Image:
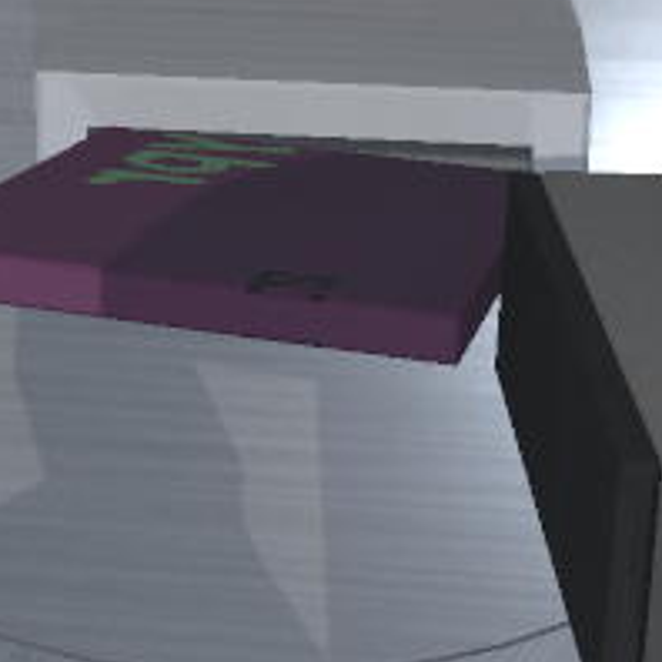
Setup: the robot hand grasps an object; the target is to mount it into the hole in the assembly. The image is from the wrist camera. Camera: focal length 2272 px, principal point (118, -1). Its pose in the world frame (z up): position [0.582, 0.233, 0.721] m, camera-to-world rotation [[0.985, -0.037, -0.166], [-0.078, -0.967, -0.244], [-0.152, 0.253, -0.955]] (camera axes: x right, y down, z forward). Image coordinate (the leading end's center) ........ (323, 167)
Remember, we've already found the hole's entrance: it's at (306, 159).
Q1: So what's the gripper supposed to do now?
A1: Swing the object's back end 10 degrees to the right and 7 degrees further from the camera, pivoting on its leading end. Move the object 1.0 mm to the left and 0.8 mm further from the camera. Then guide it straight in.

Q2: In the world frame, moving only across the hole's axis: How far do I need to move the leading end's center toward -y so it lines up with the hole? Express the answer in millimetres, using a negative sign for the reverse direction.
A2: 0.5

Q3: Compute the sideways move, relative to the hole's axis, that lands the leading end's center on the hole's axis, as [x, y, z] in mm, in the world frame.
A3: [-1.1, -0.5, 0.0]

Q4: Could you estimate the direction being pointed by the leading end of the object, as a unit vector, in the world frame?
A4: [0.13, -0.16, -0.98]

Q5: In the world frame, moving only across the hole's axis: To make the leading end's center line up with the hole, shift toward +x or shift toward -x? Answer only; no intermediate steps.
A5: -x

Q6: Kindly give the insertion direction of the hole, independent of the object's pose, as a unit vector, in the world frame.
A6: [0.00, 0.00, -1.00]

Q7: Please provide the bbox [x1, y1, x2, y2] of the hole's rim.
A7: [87, 126, 533, 193]

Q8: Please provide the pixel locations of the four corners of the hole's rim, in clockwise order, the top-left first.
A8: (87, 126), (533, 146), (531, 193), (87, 172)

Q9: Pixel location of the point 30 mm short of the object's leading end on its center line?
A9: (175, 291)

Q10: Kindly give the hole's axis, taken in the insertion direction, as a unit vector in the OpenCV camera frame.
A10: [0.15, -0.25, 0.96]

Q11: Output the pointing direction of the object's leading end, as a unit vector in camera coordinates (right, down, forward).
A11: [0.29, -0.10, 0.95]

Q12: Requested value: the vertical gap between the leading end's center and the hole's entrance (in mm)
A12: 3.0 mm

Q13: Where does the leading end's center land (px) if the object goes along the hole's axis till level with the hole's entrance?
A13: (326, 150)

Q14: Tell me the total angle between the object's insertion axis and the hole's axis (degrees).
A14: 12 degrees
